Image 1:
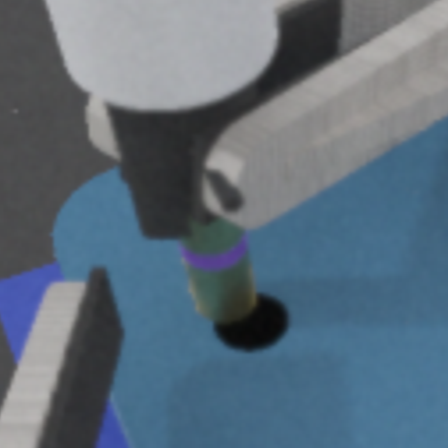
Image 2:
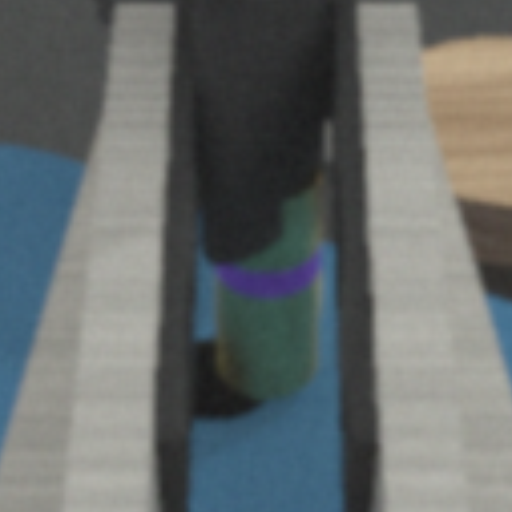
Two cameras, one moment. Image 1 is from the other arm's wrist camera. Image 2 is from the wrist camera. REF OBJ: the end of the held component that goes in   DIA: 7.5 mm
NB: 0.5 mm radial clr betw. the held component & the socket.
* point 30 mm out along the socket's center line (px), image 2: (200, 38)
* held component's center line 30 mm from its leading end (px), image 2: (265, 20)
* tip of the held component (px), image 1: (225, 299)
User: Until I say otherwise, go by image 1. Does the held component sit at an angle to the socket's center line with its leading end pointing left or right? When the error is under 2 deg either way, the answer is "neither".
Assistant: neither
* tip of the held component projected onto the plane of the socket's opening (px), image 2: (268, 378)
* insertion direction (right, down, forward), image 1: [-0.02, 0.59, 0.81]
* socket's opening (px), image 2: (215, 378)
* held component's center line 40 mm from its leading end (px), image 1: (167, 22)
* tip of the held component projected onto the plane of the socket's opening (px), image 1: (227, 306)
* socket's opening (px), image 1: (251, 321)
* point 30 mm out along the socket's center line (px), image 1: (219, 133)
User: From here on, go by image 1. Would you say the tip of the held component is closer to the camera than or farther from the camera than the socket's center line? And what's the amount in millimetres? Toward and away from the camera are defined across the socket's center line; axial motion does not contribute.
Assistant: farther, 3 mm
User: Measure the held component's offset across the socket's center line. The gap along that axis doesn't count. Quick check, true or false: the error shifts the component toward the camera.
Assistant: False
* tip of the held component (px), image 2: (268, 365)
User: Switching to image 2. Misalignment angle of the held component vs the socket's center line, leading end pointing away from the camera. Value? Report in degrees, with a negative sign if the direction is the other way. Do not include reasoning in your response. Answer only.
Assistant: -0.2
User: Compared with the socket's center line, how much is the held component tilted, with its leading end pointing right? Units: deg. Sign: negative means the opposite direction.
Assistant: -0.6
